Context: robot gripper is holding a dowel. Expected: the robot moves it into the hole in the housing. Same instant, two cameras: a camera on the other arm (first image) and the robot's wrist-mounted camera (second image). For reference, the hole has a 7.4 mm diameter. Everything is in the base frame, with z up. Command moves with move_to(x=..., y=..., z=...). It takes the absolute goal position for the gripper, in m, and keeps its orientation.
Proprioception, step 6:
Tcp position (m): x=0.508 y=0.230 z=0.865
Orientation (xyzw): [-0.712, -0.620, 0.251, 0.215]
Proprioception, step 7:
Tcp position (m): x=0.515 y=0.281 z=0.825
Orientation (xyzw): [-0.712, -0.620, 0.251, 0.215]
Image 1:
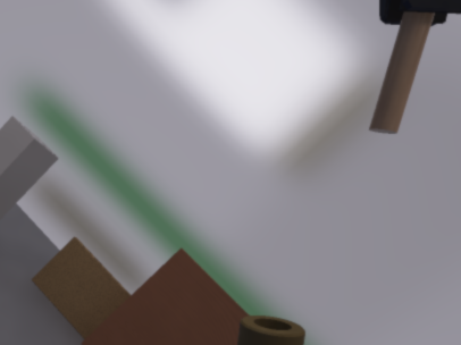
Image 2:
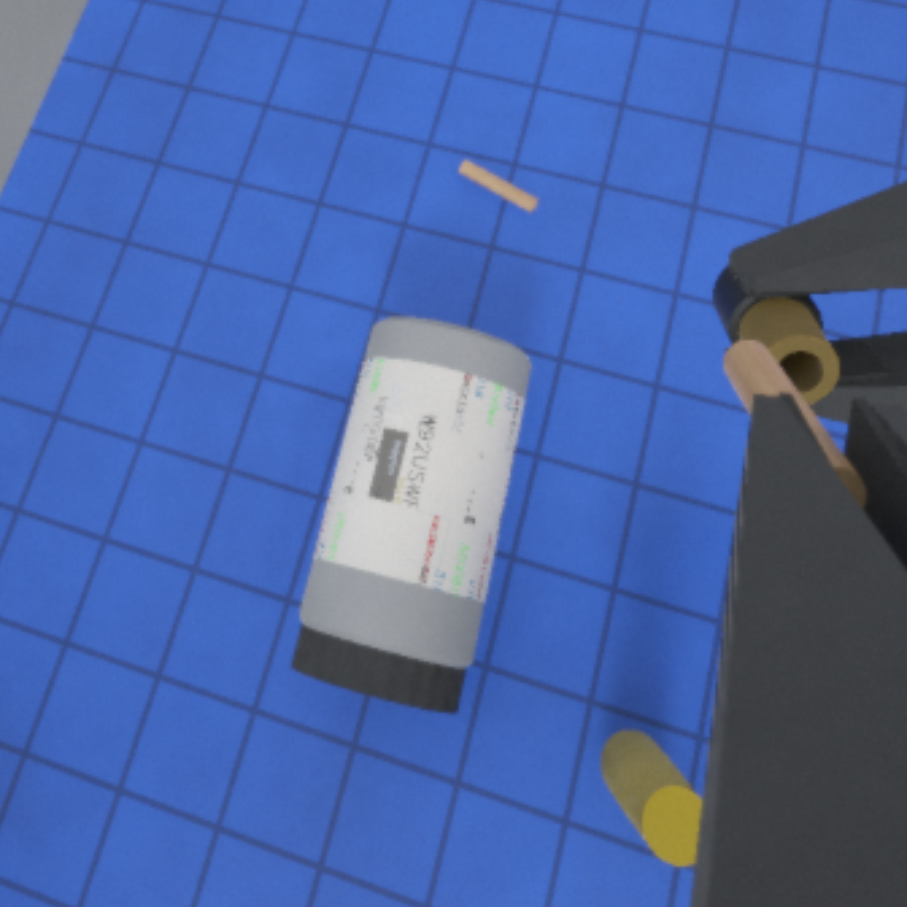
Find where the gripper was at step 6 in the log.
x=0.508 y=0.230 z=0.865
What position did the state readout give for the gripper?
x=0.515 y=0.281 z=0.825
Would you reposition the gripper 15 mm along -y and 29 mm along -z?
move_to(x=0.515, y=0.266, z=0.796)
